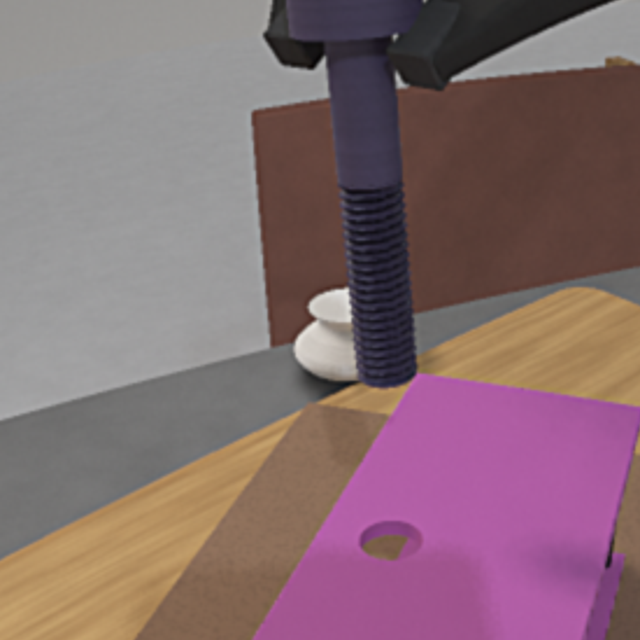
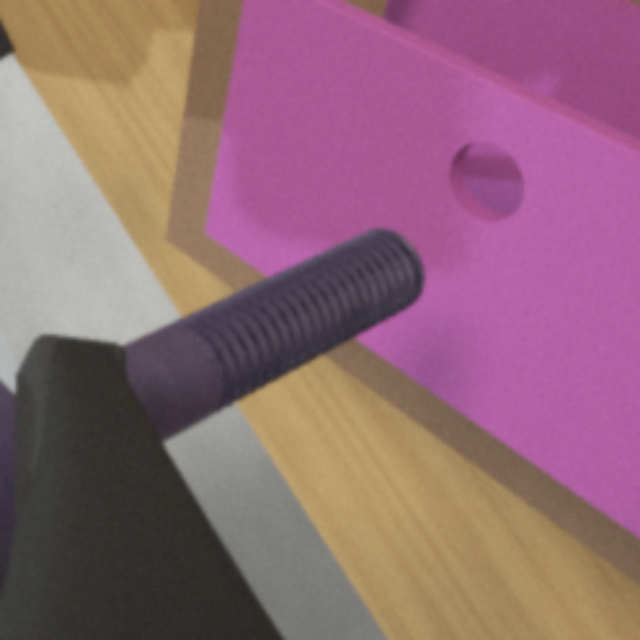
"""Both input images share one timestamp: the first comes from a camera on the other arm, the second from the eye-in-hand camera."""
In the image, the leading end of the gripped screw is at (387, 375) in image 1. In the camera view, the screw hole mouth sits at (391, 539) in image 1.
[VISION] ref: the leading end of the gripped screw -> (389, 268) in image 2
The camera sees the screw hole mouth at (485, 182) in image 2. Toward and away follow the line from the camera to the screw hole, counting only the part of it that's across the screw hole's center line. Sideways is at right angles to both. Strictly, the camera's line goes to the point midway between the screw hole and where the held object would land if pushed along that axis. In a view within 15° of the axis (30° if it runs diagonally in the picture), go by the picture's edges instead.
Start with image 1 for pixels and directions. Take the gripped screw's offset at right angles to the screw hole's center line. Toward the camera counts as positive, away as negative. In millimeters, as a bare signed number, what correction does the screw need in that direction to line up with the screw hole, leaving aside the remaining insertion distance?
7.4
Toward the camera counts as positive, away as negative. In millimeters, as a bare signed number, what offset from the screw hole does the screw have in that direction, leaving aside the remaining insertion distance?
-7.4
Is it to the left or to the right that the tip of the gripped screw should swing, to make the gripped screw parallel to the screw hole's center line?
left
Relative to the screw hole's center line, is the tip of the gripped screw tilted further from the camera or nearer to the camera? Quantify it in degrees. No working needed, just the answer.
2 degrees nearer
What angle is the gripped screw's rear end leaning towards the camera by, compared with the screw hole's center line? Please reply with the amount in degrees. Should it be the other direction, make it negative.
-2
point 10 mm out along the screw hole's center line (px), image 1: (389, 500)
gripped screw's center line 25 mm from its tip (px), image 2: (268, 329)
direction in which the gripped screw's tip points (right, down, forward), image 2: [0.76, -0.29, 0.58]
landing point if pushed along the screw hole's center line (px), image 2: (528, 191)
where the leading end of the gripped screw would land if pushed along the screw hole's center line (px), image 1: (391, 518)
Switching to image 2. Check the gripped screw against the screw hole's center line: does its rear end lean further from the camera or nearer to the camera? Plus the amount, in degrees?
3 degrees nearer
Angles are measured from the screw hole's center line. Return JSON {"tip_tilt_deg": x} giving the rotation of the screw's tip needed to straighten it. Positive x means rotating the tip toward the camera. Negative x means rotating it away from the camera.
{"tip_tilt_deg": 3}
